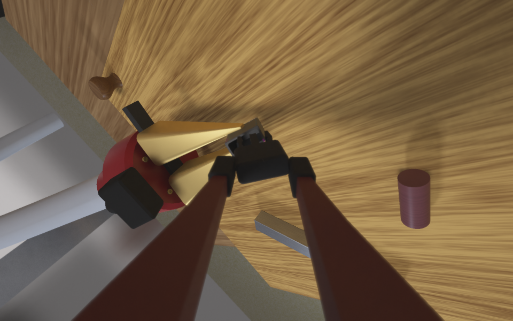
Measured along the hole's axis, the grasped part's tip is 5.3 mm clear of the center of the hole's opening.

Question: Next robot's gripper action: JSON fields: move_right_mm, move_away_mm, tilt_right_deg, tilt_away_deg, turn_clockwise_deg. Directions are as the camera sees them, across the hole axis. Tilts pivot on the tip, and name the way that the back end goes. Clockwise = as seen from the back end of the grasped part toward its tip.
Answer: {"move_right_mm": -5.1, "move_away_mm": 3.6, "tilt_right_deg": -6, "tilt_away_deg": -1, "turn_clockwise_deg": -19}

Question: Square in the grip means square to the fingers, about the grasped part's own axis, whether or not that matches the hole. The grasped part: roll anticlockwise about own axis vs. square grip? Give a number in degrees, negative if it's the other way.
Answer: +11

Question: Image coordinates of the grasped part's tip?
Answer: [253, 139]

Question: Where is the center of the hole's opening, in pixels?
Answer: [245, 141]

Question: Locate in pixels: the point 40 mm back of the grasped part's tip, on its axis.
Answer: [261, 164]

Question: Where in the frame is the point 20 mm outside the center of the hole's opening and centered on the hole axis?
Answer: [244, 152]

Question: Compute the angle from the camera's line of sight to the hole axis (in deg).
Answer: 17 deg

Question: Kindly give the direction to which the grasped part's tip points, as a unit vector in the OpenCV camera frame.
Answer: [-0.11, -0.38, 0.92]

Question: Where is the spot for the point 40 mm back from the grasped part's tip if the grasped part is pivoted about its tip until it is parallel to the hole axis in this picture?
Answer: [253, 163]

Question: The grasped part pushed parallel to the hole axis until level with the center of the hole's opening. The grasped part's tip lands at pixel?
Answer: [253, 137]
